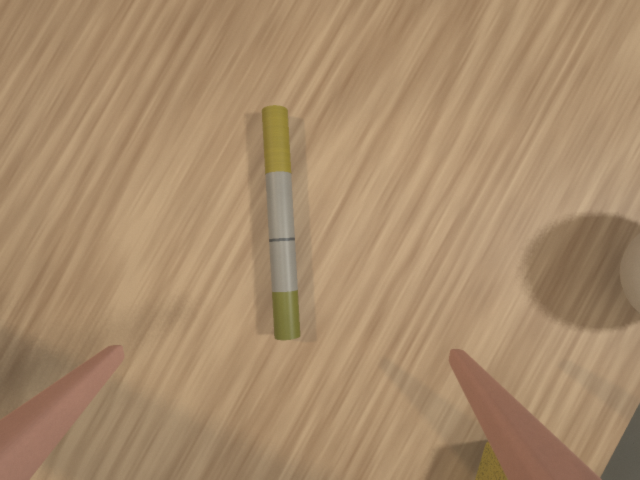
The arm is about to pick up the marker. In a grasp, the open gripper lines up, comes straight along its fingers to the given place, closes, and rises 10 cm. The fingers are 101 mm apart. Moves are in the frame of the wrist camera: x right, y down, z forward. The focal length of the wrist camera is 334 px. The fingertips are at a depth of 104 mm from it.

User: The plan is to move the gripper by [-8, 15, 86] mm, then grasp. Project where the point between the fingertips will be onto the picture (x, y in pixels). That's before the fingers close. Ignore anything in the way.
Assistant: [287, 328]

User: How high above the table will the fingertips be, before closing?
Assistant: 24 mm

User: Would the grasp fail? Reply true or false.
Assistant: true

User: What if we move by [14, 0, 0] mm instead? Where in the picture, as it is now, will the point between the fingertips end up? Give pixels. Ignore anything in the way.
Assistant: [331, 353]

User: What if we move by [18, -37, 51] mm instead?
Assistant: [336, 236]

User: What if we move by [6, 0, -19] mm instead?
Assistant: [303, 378]
